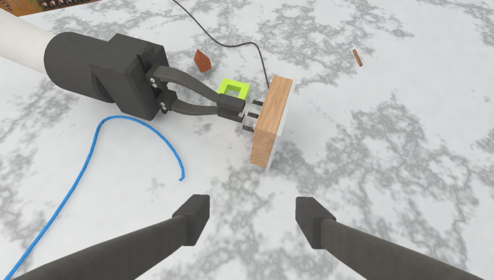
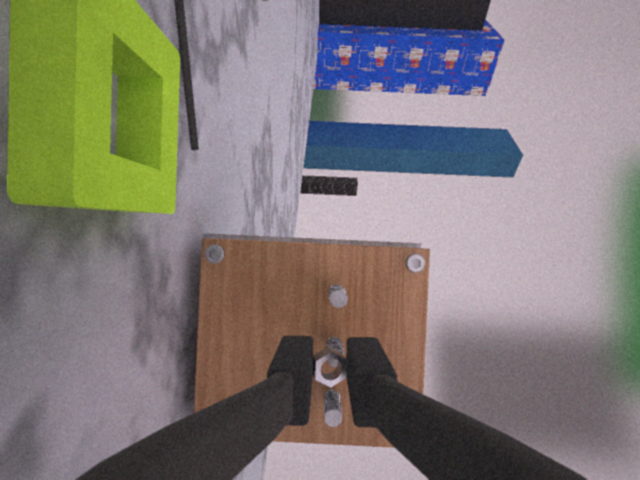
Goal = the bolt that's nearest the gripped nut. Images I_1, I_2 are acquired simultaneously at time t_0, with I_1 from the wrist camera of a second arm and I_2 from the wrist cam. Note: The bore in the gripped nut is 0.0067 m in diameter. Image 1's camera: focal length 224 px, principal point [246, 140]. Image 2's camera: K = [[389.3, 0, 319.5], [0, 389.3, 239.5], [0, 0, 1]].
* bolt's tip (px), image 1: [247, 113]
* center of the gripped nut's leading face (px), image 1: [243, 113]
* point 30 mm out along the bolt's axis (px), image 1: [223, 106]
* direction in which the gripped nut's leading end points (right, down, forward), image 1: [0.93, 0.34, 0.12]
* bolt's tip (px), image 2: [335, 358]
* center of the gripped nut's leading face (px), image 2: [327, 362]
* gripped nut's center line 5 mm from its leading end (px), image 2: [331, 369]
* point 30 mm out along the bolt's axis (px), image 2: [339, 395]
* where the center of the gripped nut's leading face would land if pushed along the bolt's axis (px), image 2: [327, 358]
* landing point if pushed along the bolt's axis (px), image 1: [247, 115]
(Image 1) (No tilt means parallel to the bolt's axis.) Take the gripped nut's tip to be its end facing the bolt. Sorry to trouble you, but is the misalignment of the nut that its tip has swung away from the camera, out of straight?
Yes
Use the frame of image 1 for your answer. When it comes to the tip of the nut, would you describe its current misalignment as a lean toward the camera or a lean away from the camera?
Away
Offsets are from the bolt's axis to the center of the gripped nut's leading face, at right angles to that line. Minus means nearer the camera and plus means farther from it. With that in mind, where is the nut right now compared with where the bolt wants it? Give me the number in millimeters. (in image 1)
+2 mm
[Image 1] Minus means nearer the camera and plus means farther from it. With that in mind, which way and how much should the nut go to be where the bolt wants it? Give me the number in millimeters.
-2 mm
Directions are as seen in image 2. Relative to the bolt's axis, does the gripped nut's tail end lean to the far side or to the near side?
far side
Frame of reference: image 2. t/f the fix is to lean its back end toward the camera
true
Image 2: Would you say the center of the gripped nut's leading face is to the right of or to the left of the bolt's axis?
left
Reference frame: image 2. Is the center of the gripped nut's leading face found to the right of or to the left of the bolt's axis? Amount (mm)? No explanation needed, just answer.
left, 3 mm
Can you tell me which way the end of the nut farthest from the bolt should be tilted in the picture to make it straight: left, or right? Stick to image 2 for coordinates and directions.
Left
